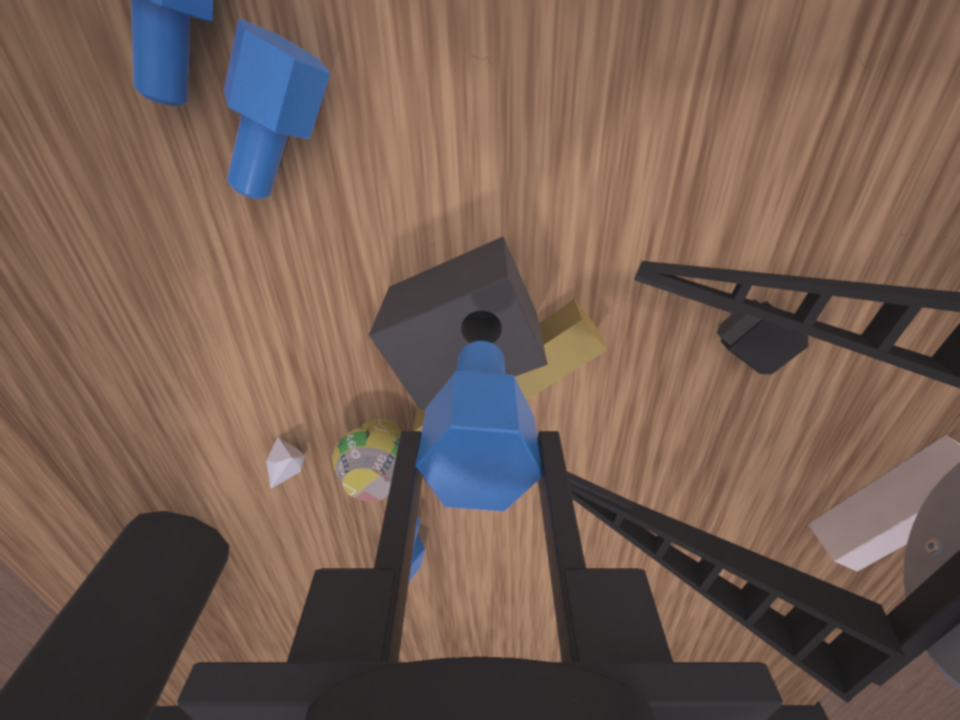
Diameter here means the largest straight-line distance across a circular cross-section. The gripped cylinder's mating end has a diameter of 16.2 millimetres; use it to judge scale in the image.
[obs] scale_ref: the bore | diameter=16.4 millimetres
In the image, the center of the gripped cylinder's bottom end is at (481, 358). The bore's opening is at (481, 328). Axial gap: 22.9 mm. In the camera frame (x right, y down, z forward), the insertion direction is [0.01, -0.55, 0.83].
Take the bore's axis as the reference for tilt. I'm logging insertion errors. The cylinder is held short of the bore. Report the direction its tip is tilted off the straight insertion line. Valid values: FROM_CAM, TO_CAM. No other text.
FROM_CAM

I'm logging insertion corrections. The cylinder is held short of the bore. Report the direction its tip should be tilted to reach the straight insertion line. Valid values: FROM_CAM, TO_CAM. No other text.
TO_CAM

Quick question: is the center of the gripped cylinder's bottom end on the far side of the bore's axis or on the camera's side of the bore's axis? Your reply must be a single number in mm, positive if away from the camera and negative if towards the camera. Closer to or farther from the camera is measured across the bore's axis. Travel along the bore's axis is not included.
-1.1

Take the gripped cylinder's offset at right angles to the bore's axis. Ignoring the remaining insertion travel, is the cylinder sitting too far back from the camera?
No.
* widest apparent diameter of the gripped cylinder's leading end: 34 px
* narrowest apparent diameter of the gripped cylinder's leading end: 29 px
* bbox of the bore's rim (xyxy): [460, 310, 502, 346]
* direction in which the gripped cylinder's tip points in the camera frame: [0.01, -0.52, 0.86]
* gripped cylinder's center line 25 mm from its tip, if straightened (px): (480, 403)
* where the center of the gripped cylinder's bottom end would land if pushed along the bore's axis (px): (481, 326)
